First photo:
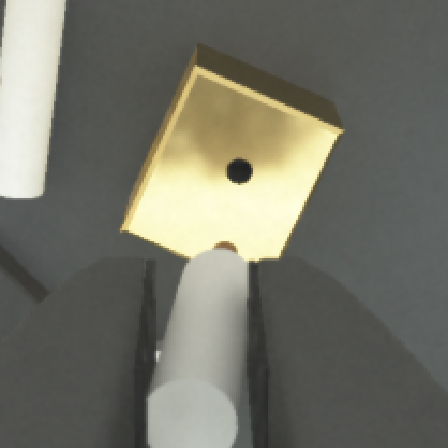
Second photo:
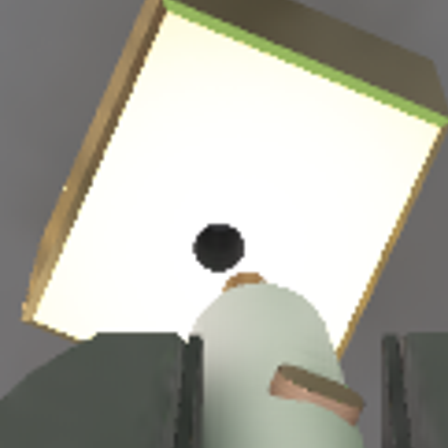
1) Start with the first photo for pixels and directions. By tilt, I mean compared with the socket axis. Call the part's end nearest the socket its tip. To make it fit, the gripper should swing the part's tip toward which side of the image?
Left

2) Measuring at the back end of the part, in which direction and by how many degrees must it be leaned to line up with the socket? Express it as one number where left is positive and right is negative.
-3.9°

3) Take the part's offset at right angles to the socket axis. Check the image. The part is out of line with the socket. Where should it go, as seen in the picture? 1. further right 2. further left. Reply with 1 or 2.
1

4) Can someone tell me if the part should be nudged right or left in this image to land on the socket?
It should be nudged right.

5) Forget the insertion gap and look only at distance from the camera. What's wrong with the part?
Too far from the camera.
